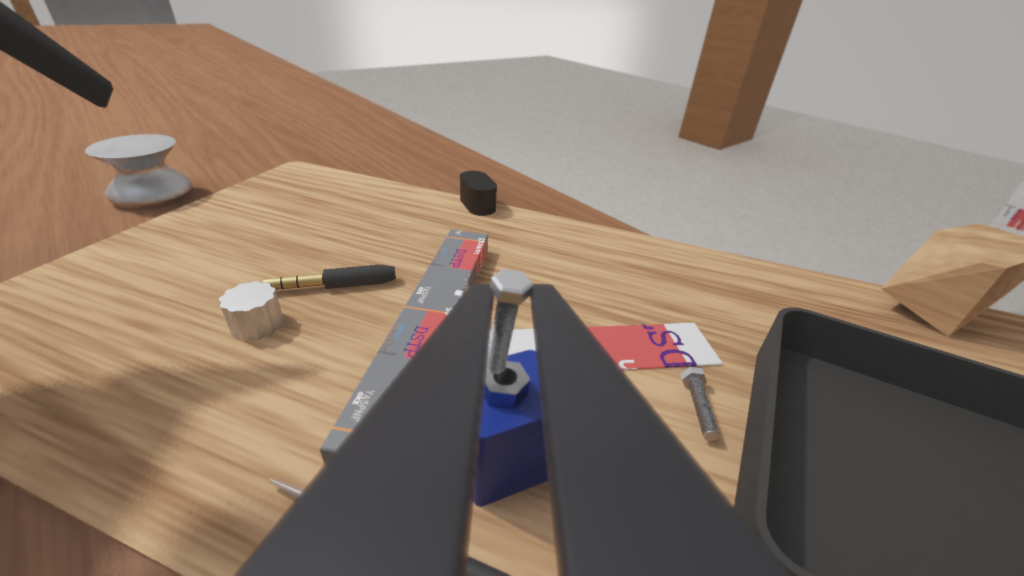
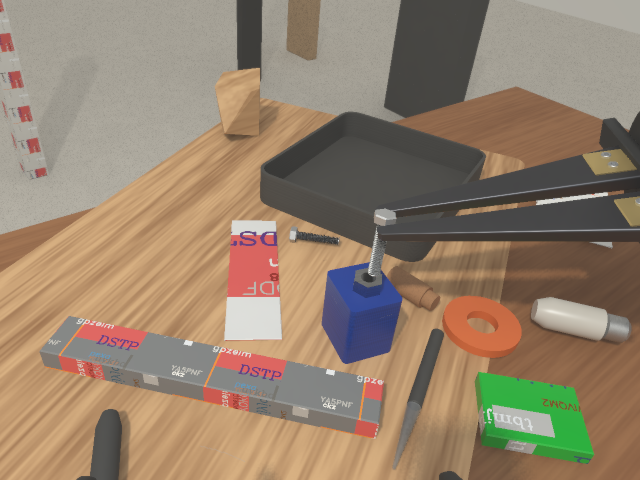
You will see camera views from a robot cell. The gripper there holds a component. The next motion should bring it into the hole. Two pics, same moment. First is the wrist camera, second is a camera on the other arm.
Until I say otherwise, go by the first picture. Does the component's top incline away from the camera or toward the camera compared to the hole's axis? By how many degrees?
1.8° toward
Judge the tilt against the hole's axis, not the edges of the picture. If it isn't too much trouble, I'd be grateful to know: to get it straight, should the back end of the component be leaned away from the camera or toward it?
Away
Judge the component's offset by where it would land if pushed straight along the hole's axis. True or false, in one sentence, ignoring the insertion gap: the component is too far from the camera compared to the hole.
False, it is not too far from the camera.
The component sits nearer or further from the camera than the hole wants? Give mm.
Nearer, 1.6 mm.
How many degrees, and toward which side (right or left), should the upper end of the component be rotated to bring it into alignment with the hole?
6.1° to the left
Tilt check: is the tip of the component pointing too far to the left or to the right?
left
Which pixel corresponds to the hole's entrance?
(505, 376)
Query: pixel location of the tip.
(495, 366)
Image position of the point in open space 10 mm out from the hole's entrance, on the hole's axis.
(507, 352)
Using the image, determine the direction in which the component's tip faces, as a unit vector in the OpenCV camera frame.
[-0.16, 0.79, 0.60]
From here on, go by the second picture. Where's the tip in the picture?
(373, 273)
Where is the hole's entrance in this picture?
(368, 277)
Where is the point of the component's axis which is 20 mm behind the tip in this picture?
(381, 237)
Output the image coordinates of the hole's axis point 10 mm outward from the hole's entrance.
(371, 261)
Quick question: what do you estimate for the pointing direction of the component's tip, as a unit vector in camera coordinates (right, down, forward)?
[-0.12, 0.86, 0.50]
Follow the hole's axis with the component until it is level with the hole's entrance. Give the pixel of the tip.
(372, 282)
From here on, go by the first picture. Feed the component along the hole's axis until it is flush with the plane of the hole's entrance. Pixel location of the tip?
(494, 379)
